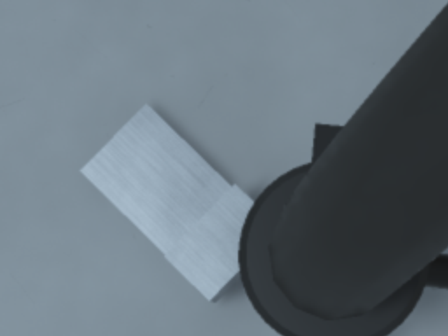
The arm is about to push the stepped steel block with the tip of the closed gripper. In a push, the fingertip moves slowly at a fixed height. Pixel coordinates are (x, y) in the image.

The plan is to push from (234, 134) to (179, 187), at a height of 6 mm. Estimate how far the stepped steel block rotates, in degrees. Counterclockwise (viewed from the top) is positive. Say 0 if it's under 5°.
28
